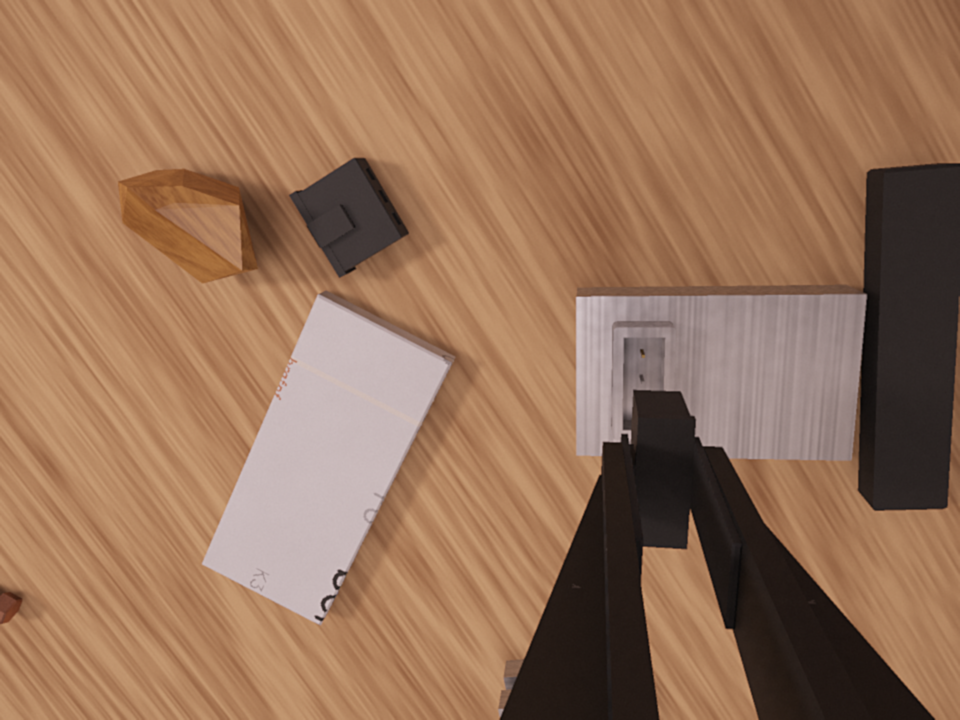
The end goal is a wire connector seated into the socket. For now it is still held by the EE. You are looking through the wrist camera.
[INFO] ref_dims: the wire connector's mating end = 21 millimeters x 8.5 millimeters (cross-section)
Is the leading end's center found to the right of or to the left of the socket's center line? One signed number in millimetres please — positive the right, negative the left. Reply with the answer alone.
-0.8
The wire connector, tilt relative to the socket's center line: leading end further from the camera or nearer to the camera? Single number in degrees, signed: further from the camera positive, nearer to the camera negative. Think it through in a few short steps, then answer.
If it were straight, the wire connector would be seen about 21° from end-on
It's seen about 21° from end-on
Its tail end leans 21 - 21 = 0°
Answer: 0
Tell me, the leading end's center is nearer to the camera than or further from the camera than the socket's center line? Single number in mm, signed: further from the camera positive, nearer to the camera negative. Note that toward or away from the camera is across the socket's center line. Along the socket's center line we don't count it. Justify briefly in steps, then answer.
Leading end at (653, 444), socket at (643, 384)
Gap along the axis ≈ 29.8 mm
Pushed straight in, it lands at (642, 397)
Its miss has a component of 12.1 px further from the camera
Scale that way ≈ 4.34 px/mm
Offset = 12.1 / 4.34 = 2.8 mm
Answer: 2.8
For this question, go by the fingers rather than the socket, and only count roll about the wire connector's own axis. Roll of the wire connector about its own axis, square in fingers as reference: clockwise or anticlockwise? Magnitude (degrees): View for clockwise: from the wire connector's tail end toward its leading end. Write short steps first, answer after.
Across its leading end, its midline runs from (630, 443) to (677, 445)
Square in the fingers, that would run from (630, 443) to (677, 445)
So it's rolled about 0°
Answer: 0°
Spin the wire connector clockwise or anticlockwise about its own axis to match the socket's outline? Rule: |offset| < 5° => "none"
none
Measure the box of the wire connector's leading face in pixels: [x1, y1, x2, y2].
[627, 389, 680, 498]
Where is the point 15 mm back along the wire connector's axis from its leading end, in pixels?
(661, 476)
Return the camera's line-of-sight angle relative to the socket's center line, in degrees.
17°
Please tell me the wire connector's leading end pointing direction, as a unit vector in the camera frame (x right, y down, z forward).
[0.13, -0.25, 0.96]
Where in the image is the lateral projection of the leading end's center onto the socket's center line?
(654, 429)
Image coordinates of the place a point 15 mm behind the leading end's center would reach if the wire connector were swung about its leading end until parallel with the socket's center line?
(661, 476)
